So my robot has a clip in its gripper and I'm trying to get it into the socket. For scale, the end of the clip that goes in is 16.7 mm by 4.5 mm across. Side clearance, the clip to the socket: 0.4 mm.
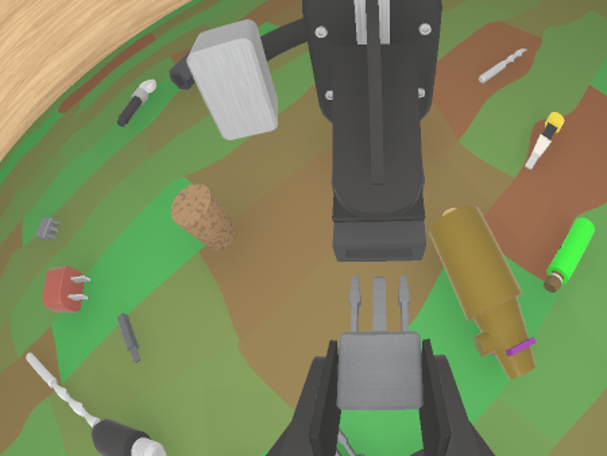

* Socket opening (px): [379, 253]
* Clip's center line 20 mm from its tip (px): [379, 347]
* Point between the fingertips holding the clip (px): [379, 372]
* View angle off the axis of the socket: 66°
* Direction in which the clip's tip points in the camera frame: [0.01, -0.77, 0.64]
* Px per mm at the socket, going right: 3.9
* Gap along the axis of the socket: 0.31 cm
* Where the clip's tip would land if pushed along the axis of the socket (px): [379, 268]
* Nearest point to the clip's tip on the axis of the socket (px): [379, 264]
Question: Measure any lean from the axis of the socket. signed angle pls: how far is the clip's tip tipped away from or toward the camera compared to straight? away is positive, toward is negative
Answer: +5°
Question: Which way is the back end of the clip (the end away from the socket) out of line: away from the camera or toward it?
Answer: Toward it
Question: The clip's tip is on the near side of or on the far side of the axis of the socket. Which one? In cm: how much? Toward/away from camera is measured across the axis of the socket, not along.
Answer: 1.11 cm to the far side
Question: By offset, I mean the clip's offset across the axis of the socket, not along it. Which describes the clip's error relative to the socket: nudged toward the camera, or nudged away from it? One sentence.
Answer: It's nudged away from the camera.
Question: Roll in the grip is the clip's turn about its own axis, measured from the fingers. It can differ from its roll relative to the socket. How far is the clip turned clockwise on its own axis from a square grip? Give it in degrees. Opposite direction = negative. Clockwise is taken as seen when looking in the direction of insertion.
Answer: 0
